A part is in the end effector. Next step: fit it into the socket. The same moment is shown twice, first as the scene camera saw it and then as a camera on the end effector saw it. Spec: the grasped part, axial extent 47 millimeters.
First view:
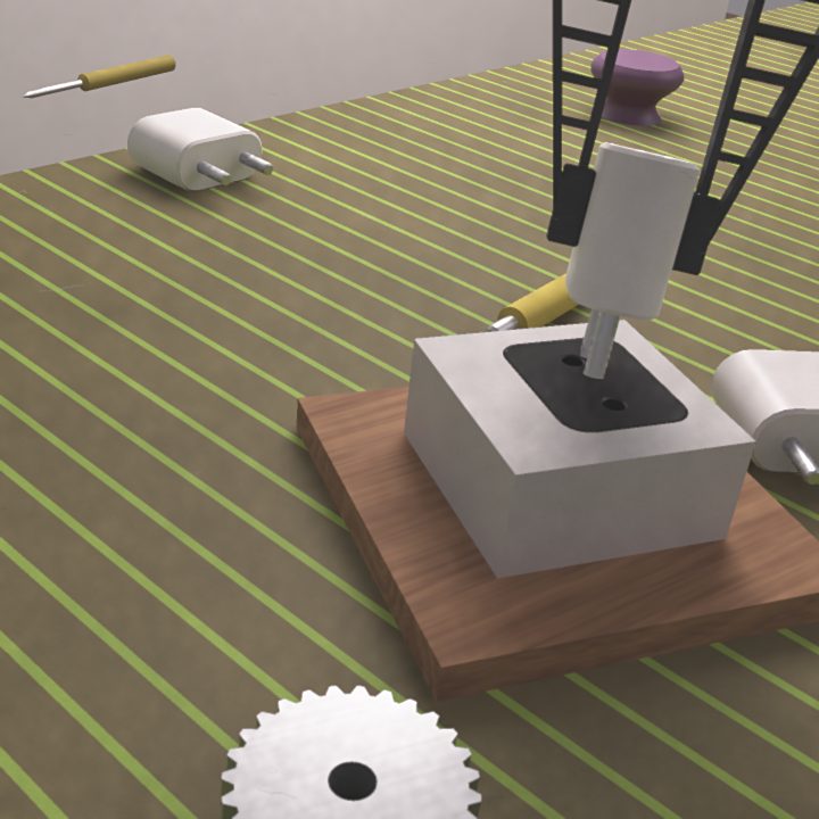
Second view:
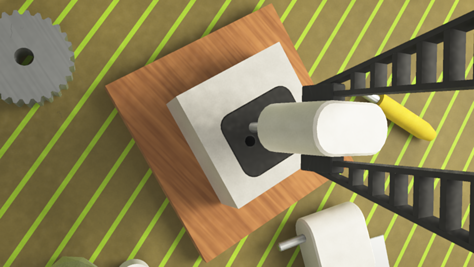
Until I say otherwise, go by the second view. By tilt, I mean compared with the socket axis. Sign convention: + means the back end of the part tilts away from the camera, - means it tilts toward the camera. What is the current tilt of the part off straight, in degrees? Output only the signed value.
+15.5

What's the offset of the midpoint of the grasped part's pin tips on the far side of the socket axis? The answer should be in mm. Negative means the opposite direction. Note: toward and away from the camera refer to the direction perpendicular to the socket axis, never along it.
-0.2

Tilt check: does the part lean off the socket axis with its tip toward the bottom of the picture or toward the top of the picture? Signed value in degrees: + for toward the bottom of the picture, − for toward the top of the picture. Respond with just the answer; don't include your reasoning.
-7.5

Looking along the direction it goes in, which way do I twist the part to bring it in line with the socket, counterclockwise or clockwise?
Twist it 28.8° counterclockwise.

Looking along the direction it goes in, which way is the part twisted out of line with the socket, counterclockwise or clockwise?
It's twisted 28.8° clockwise out of line.
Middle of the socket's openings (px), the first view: [592, 381]
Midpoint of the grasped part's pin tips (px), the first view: [590, 368]
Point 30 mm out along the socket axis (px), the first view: [619, 255]
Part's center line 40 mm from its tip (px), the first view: [639, 185]
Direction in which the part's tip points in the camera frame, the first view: [-0.22, 0.94, 0.26]
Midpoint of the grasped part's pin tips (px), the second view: [269, 127]
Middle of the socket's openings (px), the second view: [267, 130]
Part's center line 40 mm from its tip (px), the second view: [339, 128]
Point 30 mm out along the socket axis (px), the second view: [298, 125]
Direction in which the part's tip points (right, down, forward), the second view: [-0.57, -0.02, 0.82]
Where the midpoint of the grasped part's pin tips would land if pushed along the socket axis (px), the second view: [266, 128]
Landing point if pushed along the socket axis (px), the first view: [587, 381]
